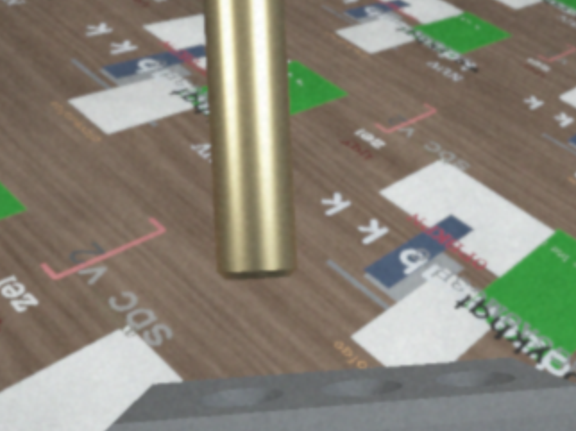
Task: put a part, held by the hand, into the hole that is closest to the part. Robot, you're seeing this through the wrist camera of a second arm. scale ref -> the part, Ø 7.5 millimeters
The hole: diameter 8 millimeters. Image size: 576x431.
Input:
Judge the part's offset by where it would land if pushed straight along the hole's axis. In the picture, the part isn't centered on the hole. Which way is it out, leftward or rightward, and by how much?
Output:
Rightward, 2.1 mm
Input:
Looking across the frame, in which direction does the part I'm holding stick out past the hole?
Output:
To the right.
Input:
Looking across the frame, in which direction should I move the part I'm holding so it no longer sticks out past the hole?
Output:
To the left.
